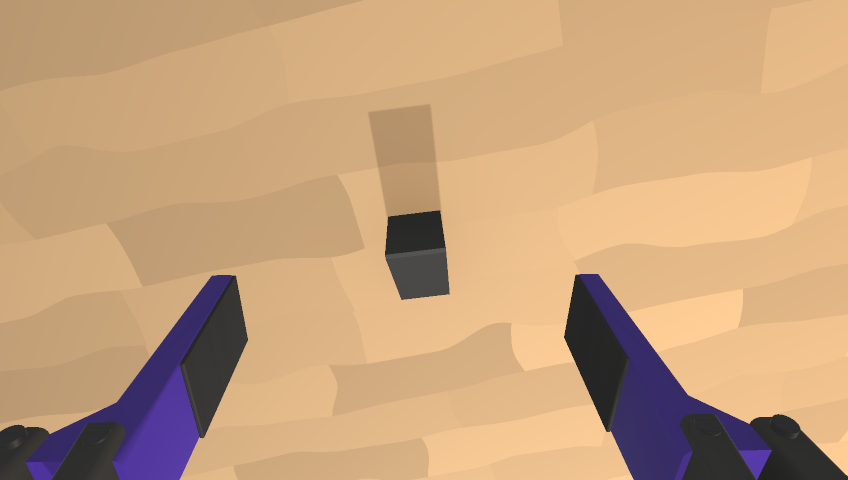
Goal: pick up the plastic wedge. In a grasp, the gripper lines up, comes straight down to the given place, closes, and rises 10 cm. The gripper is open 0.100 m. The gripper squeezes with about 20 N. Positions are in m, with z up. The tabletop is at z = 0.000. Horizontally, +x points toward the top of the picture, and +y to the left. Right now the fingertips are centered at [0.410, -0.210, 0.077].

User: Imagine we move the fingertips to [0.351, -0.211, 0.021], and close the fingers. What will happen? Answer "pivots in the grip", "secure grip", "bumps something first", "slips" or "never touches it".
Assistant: never touches it

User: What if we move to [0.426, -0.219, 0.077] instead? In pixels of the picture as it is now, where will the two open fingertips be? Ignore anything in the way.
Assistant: [262, 262] and [604, 261]

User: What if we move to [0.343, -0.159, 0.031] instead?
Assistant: [183, 375] and [407, 373]
